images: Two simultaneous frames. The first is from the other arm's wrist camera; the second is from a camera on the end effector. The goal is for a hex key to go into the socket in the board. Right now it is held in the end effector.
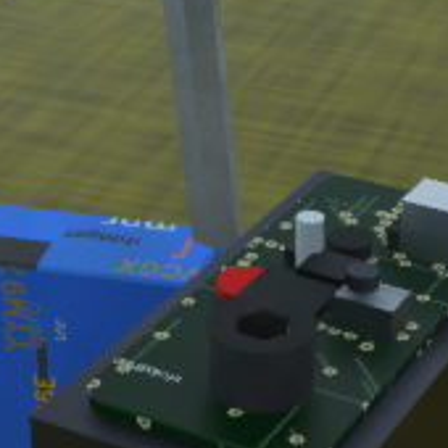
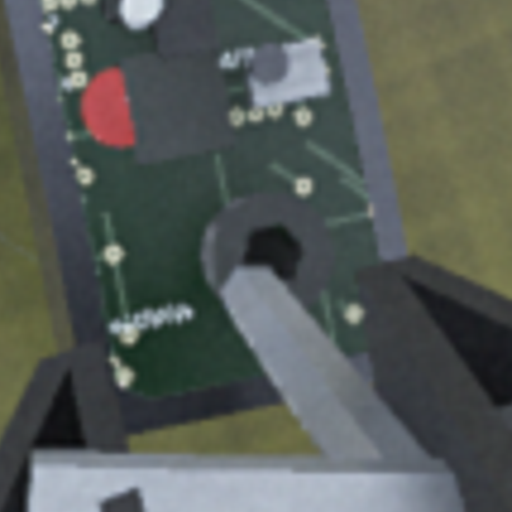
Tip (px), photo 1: [218, 235]
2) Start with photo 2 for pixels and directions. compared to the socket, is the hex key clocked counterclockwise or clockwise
clockwise
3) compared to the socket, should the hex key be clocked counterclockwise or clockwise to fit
counterclockwise
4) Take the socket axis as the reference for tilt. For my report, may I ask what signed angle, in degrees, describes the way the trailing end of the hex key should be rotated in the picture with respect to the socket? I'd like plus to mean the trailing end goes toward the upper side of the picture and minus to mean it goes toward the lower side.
+9°
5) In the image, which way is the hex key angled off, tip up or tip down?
Tip up
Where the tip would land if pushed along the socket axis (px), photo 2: [233, 288]
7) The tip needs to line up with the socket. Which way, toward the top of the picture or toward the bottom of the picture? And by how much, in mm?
Up, 3.0 mm
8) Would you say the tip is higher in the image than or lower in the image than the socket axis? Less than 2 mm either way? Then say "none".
Lower
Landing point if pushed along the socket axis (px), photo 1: [217, 321]
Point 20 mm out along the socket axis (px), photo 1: [266, 158]
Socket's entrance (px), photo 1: [262, 323]
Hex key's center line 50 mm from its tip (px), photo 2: [369, 454]
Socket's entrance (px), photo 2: [273, 256]
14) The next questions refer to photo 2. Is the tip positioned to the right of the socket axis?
No
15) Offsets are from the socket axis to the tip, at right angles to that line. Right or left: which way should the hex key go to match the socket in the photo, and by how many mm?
Right, 3.9 mm
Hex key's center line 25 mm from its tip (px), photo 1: [193, 24]
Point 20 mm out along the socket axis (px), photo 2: [312, 262]
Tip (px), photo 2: [250, 293]
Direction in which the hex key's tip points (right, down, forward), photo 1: [0.03, 0.80, 0.60]
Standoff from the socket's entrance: 10.6 mm
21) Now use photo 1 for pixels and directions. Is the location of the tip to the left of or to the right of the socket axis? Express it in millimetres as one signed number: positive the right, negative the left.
-4.9
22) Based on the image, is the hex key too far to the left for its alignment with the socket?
Yes
